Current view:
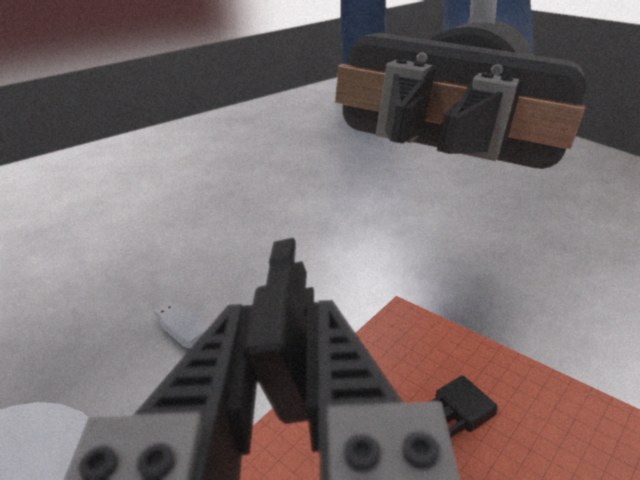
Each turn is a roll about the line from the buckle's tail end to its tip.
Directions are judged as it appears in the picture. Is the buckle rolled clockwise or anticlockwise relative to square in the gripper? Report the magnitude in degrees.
13° anticlockwise
